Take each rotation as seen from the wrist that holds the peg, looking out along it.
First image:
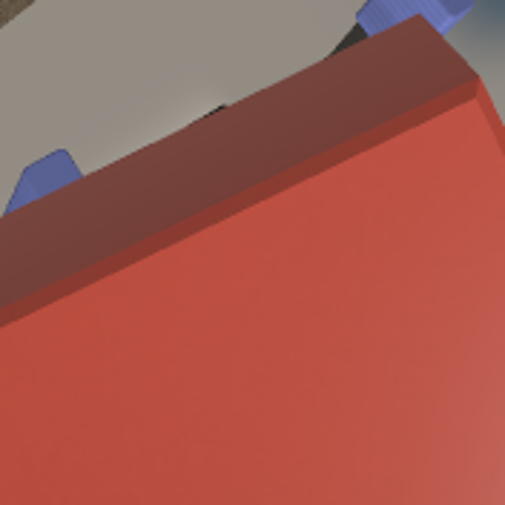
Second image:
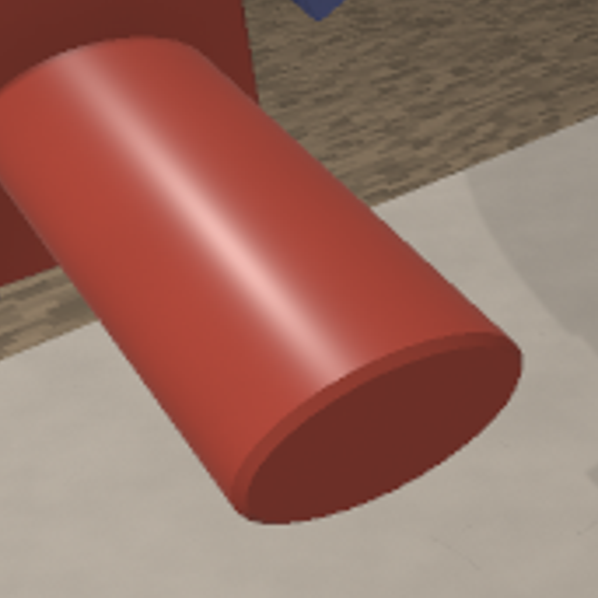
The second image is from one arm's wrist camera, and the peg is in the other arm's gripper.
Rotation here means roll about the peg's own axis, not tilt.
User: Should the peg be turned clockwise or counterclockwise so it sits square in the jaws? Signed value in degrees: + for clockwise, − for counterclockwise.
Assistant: 26

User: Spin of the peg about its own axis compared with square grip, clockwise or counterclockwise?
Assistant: Counterclockwise
